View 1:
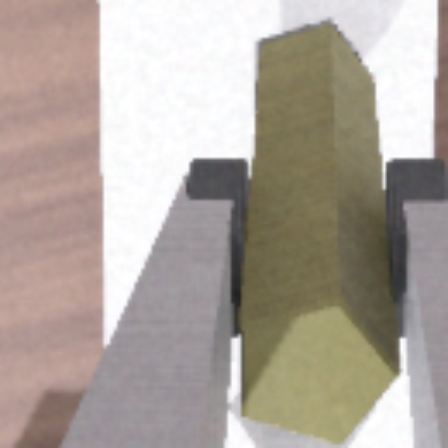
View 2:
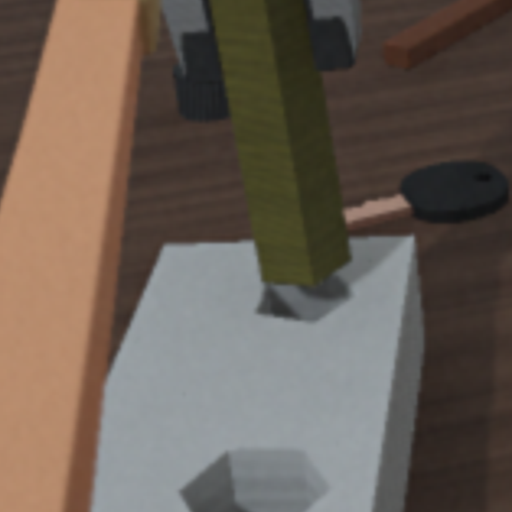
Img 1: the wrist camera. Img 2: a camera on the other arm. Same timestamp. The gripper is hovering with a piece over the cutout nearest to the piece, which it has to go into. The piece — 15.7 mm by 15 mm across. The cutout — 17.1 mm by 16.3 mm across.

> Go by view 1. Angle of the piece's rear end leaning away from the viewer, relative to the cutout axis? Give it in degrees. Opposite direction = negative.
-1
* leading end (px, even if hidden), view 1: (312, 77)
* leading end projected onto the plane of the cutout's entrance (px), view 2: (307, 288)
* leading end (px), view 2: (304, 267)
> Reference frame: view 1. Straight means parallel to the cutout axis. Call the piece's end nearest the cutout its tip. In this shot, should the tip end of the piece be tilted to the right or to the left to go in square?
It should be tilted to the left.
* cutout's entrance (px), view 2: (304, 295)
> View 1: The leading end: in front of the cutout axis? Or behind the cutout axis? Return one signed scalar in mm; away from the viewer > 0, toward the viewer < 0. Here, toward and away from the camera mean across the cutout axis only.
-2.1
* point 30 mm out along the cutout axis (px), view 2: (285, 136)
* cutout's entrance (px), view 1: (309, 77)
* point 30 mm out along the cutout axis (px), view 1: (321, 194)
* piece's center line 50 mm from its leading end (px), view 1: (312, 296)
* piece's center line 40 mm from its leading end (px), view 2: (266, 51)
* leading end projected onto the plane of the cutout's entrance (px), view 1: (310, 63)
